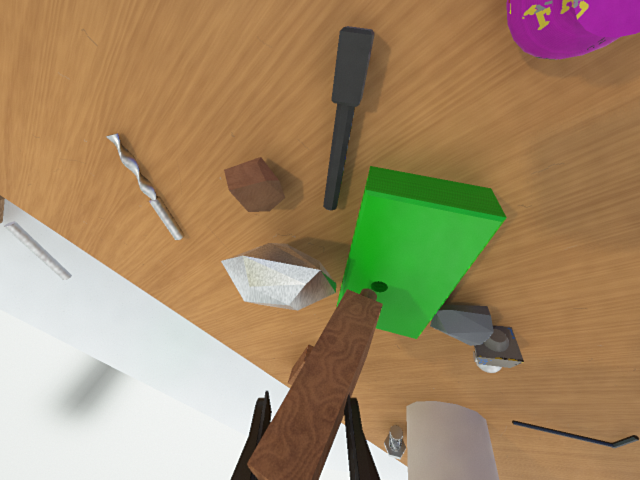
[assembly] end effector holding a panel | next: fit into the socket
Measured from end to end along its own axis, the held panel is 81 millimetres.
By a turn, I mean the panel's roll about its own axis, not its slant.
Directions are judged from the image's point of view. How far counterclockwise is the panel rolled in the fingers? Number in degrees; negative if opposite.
-1
